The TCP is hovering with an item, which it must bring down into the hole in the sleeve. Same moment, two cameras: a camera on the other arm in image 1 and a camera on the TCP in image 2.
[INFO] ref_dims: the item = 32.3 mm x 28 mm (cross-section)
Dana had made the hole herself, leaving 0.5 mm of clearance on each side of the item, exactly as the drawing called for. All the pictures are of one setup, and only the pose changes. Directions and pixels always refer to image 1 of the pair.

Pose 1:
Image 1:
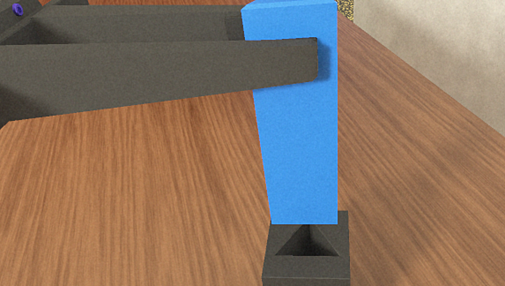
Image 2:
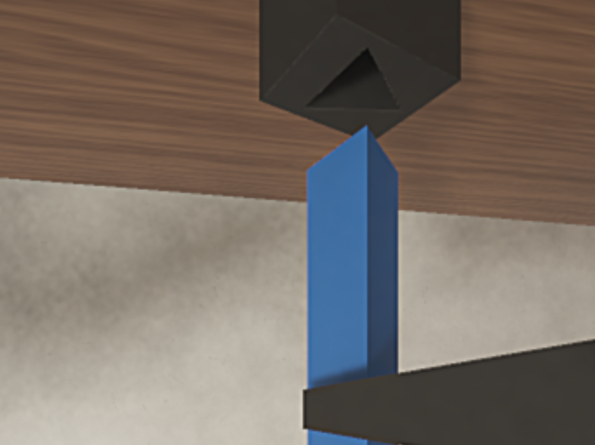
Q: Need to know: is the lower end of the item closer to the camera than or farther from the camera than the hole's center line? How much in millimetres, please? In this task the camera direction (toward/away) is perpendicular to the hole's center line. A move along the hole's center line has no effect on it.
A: 0 mm
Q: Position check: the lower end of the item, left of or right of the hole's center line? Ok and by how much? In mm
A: 0 mm
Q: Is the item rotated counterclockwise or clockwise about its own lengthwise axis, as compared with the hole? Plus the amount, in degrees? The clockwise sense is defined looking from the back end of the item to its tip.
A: 0 degrees
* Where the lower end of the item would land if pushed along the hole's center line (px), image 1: x=307, y=241
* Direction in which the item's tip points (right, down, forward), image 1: [0.11, 0.74, 0.67]

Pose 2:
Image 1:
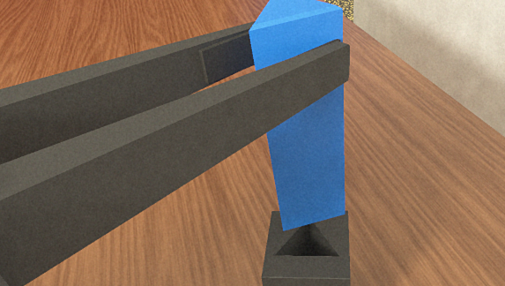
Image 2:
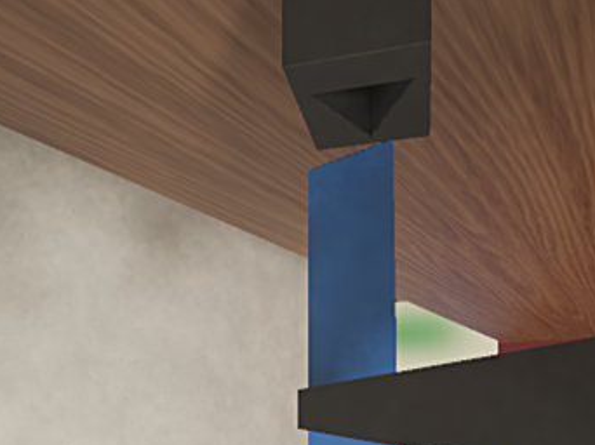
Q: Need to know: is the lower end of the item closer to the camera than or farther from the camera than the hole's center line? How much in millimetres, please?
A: 3 mm farther
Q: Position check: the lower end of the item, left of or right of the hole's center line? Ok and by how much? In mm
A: 2 mm right
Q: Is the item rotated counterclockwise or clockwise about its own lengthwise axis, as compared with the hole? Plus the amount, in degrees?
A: 19 degrees counterclockwise
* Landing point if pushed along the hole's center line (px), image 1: x=310, y=236
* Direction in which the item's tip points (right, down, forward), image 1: [0.13, 0.68, 0.72]

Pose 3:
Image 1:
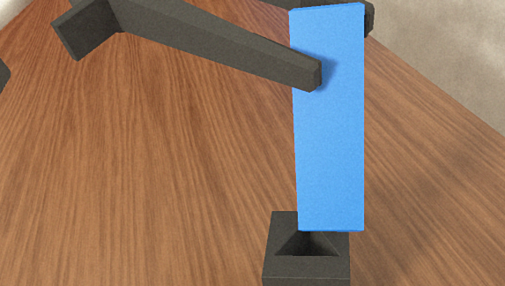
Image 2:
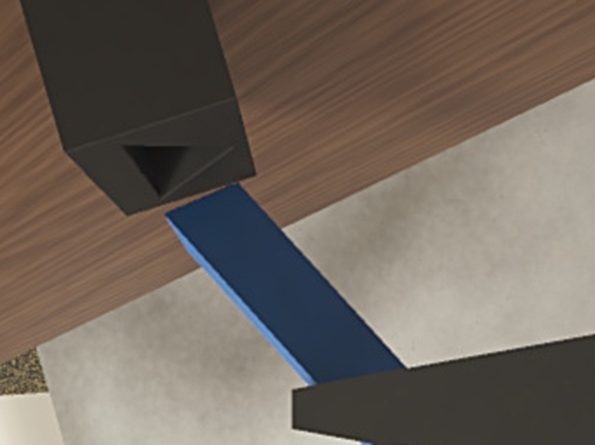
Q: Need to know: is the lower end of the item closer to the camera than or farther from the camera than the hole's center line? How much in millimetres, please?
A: 0 mm
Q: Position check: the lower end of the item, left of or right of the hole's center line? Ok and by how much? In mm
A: 13 mm right
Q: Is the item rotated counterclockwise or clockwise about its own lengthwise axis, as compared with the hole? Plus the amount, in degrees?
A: 3 degrees clockwise
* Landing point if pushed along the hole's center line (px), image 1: x=332, y=240
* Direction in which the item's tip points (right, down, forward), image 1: [0.06, 0.95, 0.29]

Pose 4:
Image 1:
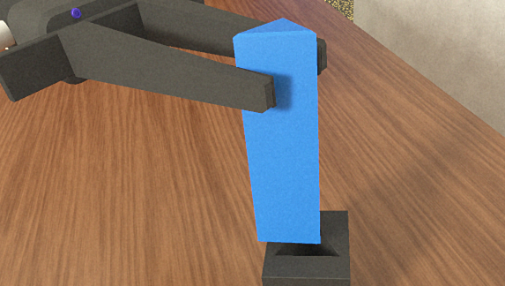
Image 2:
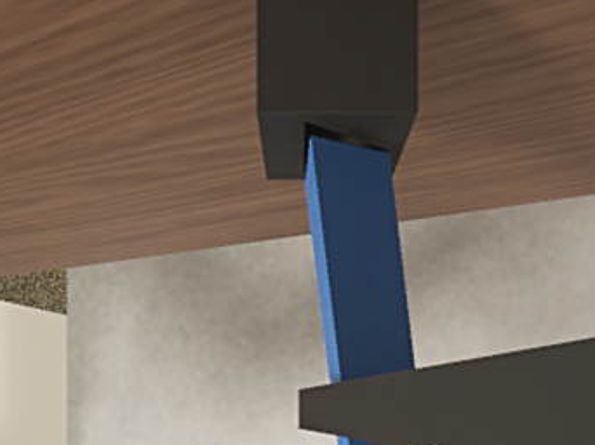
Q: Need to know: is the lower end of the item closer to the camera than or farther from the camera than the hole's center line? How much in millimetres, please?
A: 1 mm farther
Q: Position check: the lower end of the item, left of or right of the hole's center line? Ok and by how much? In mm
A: 8 mm left
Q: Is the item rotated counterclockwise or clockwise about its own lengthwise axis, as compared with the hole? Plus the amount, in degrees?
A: 2 degrees clockwise
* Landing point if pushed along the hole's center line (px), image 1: x=291, y=241
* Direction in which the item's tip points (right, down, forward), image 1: [0.08, 0.81, 0.57]

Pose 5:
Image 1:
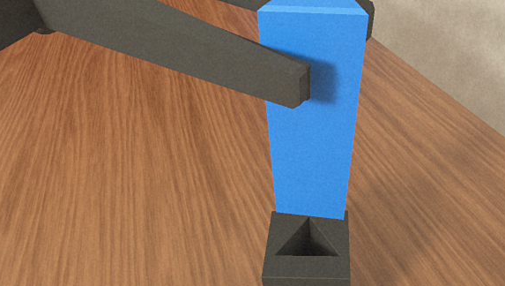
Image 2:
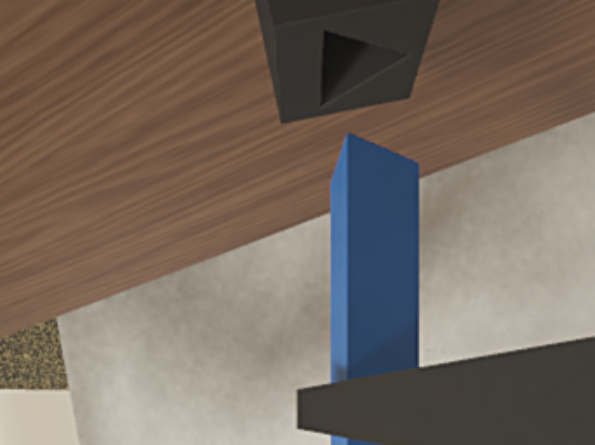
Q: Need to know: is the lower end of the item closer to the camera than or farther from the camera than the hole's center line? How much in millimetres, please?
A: 1 mm closer
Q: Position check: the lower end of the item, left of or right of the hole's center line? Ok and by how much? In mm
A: 4 mm right
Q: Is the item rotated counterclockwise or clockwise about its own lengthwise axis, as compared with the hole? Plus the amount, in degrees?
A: 5 degrees clockwise
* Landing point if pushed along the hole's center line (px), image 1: x=314, y=242
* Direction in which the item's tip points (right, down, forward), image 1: [0.07, 0.58, 0.81]
